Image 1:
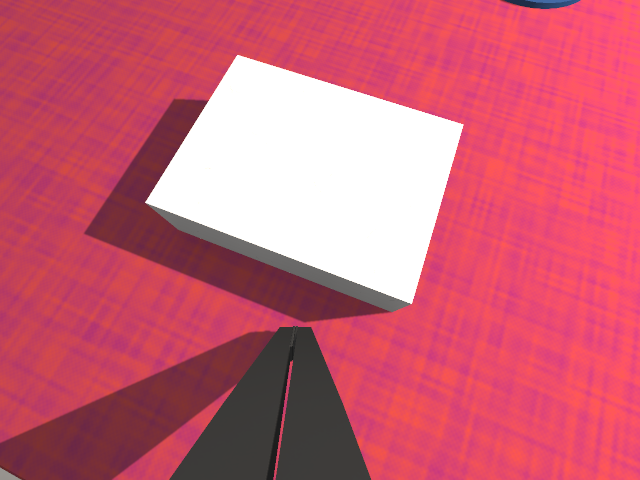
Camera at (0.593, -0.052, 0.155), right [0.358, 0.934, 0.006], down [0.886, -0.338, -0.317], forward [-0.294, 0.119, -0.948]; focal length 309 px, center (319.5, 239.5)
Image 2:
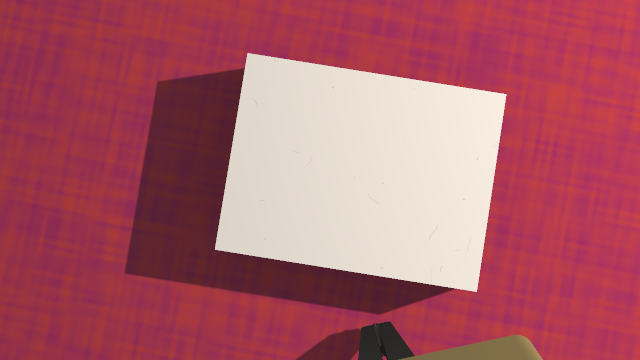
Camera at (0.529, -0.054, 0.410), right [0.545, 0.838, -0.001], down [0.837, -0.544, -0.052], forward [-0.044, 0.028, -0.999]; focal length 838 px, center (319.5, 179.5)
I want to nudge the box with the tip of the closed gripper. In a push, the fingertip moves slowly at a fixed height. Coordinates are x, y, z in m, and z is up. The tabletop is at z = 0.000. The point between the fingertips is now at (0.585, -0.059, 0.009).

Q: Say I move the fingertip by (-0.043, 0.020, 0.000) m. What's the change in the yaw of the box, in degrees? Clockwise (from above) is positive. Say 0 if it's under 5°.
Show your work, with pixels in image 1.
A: The push goes from (295, 332) to (305, 234).
In image 1, it goes mostly up.
The center of mass is at (312, 180). Projected to the push's height, it's at (313, 187).
The push's line passes through the center of mass.
Pushing up, through the center of mass, slides it with almost no turn.
Answer: 0
